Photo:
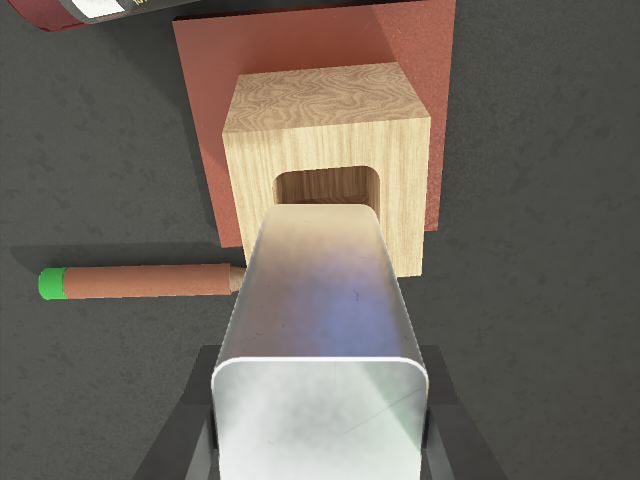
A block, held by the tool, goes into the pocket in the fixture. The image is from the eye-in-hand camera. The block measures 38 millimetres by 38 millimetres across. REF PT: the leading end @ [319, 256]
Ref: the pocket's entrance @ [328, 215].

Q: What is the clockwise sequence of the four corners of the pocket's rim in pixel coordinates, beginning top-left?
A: [269, 172], [380, 164], [379, 252], [282, 260]
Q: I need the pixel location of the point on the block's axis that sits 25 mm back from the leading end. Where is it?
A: [319, 290]
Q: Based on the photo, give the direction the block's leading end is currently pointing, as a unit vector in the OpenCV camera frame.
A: [0.00, -0.37, 0.93]
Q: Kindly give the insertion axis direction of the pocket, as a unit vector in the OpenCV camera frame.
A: [-0.05, -0.57, 0.82]
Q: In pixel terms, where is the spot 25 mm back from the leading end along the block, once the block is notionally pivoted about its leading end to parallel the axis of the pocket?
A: [323, 305]
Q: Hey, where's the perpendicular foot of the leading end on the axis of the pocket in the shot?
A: [333, 260]
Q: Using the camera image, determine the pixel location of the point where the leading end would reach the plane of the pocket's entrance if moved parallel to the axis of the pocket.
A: [316, 211]
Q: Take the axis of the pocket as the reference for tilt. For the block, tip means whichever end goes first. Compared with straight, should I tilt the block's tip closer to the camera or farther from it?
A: Closer to the camera.
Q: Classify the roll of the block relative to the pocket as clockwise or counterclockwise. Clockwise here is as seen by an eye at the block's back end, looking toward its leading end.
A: clockwise
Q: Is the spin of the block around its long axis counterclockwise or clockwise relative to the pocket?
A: clockwise
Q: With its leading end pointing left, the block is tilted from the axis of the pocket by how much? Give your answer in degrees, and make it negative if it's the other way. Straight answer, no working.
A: -1
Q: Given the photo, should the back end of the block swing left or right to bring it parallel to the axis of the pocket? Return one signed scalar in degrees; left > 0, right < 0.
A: -1
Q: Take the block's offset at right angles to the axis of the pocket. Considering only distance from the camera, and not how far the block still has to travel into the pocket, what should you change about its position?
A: Move it farther from the camera
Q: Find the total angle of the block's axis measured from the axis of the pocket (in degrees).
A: 13
